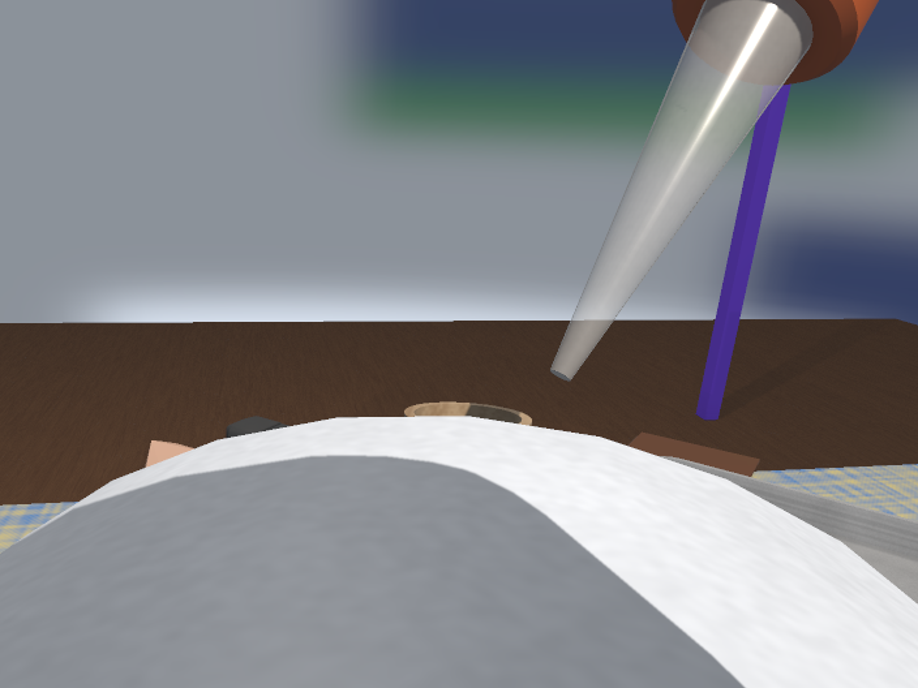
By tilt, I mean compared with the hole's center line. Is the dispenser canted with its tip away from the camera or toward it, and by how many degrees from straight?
Tip toward the camera, 19.7°

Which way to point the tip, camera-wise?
Away from the camera.

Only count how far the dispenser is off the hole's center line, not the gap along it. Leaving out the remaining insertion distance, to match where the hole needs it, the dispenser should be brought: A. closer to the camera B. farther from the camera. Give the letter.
B

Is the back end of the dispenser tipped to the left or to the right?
right

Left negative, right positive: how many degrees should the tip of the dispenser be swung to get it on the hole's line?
23.8°

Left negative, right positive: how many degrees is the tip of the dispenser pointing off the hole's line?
-23.8°

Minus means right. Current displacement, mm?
-10.4 mm

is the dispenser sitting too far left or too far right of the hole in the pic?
too far right

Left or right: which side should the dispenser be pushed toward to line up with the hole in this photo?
left
